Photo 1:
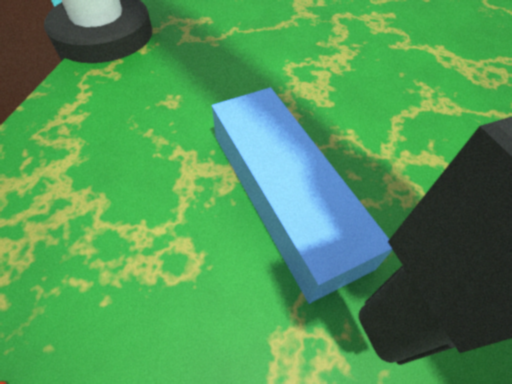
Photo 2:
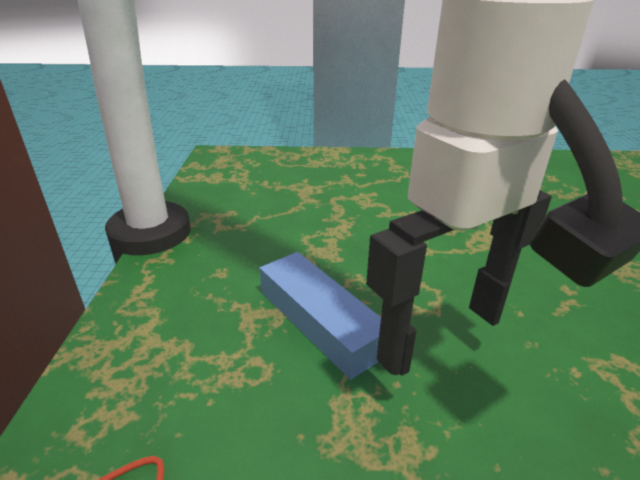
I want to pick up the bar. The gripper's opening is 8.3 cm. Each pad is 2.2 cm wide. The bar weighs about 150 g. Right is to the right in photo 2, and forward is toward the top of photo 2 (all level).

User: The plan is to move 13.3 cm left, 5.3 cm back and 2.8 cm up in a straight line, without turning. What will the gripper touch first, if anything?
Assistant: Nothing
